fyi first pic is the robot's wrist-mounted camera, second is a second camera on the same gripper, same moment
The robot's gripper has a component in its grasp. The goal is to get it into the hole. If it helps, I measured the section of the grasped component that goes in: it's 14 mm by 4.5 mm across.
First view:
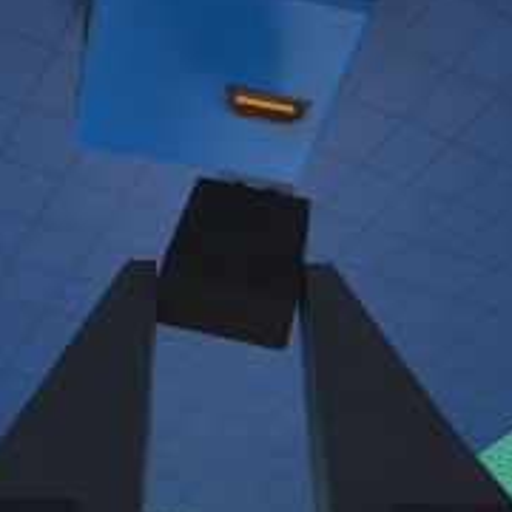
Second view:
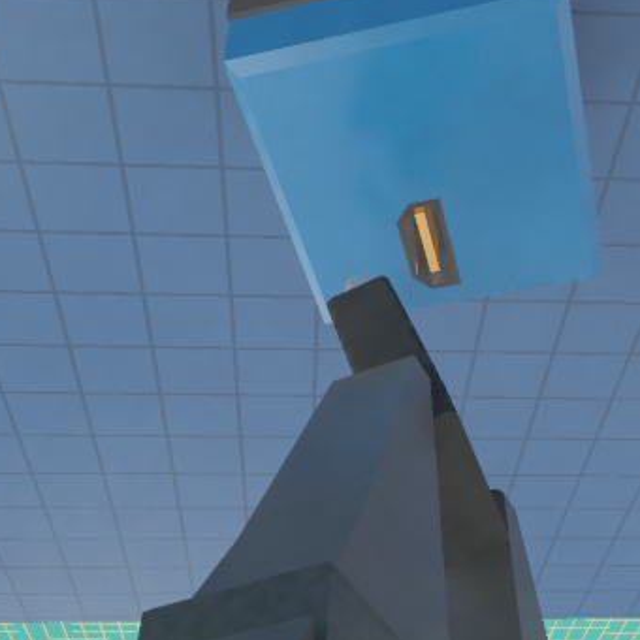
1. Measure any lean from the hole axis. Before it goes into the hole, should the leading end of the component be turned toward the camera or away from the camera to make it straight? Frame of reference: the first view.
toward
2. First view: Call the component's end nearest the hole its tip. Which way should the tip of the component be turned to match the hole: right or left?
Left
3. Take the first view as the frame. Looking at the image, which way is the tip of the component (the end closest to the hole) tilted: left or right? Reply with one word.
right
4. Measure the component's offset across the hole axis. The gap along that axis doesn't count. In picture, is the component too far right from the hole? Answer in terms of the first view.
No
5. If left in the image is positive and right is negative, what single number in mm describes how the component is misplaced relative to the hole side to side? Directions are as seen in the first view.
+2.9 mm
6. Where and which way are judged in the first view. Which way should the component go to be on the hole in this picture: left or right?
right
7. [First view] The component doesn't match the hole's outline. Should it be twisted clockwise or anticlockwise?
clockwise
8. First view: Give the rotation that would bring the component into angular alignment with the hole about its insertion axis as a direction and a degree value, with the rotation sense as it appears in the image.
clockwise 6 deg
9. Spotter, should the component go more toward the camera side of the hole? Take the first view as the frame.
Yes
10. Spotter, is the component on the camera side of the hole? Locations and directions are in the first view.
No
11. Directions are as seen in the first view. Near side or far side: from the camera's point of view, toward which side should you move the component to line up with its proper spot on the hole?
Near side
